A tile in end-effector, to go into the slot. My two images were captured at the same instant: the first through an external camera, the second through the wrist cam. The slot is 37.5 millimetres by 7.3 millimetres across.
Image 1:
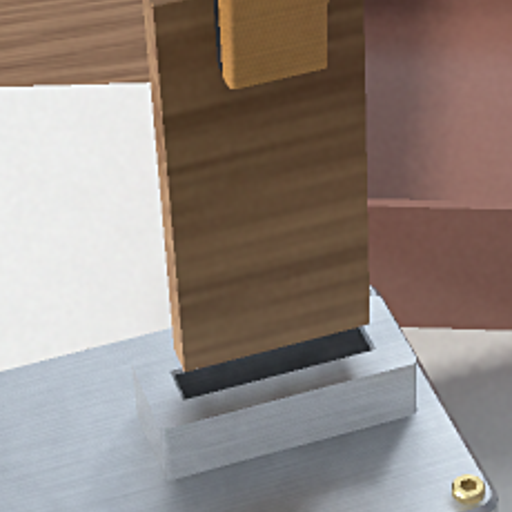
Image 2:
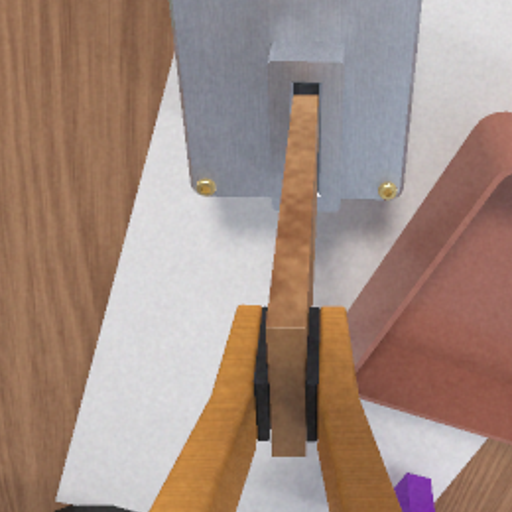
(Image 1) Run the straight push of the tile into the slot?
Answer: Yes. It's lined up and straight, so slide it straight in.
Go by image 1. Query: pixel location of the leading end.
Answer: [272, 337]
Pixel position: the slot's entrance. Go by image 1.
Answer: [273, 360]
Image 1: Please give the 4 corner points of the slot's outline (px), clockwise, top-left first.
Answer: [174, 372], [358, 324], [371, 348], [185, 397]
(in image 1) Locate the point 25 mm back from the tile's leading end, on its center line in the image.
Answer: [266, 235]
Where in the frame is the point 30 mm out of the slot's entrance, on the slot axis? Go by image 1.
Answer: [266, 239]
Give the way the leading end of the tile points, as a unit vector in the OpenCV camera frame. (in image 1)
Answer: [0.05, 0.80, 0.60]
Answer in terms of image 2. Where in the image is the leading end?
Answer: [305, 152]
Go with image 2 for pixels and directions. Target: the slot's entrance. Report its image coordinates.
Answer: [306, 141]
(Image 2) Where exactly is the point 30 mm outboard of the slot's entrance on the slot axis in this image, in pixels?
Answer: [301, 204]
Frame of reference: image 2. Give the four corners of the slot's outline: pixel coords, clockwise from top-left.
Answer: [292, 84], [319, 84], [318, 193], [294, 193]
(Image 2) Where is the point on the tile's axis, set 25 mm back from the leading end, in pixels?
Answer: [301, 206]
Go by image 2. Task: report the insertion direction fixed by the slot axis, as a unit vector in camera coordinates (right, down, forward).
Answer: [-0.01, -0.55, 0.83]
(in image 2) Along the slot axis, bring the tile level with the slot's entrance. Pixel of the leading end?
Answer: [306, 142]
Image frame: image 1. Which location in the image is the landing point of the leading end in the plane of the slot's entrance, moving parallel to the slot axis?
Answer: [273, 359]
